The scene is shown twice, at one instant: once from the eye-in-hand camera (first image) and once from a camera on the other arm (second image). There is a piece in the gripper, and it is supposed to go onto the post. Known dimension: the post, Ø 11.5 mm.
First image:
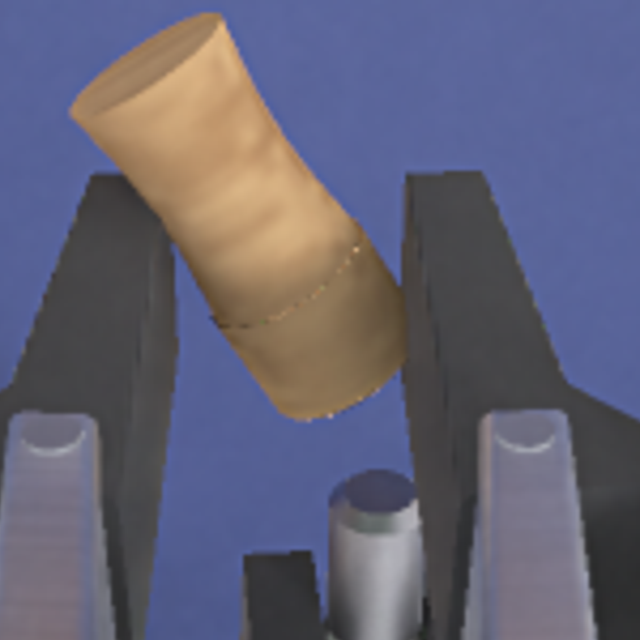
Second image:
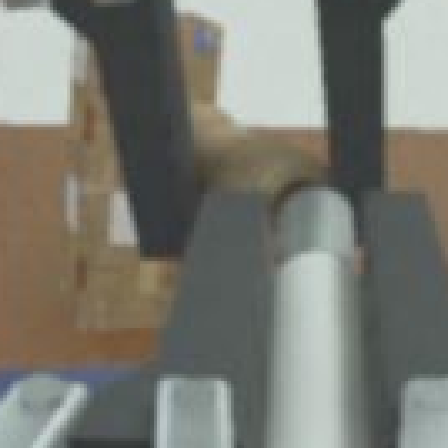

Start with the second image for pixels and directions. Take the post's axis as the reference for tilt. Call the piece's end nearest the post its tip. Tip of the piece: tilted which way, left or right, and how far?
30° to the right
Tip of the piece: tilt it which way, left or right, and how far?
30° to the left
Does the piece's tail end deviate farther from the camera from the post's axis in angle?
Yes
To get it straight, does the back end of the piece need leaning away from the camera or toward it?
Toward the camera
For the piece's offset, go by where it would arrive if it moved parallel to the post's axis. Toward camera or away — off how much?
6.4 mm away from the camera.
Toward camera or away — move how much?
6.4 mm toward the camera.
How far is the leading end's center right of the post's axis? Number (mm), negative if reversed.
-3.0
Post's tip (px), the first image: (380, 491)
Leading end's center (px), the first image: (347, 361)
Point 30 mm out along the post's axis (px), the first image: (389, 262)
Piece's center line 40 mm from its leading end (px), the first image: (148, 69)
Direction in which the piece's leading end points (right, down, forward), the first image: [0.52, 0.80, 0.30]
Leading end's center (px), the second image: (297, 211)
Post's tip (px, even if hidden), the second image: (316, 216)
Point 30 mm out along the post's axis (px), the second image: (316, 139)
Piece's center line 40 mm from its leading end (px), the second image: (200, 147)
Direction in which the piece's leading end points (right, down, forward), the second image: [0.51, 0.24, -0.83]
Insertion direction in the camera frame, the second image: [0.00, 0.38, -0.93]
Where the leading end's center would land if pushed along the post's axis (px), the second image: (296, 251)
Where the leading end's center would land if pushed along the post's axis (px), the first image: (345, 459)
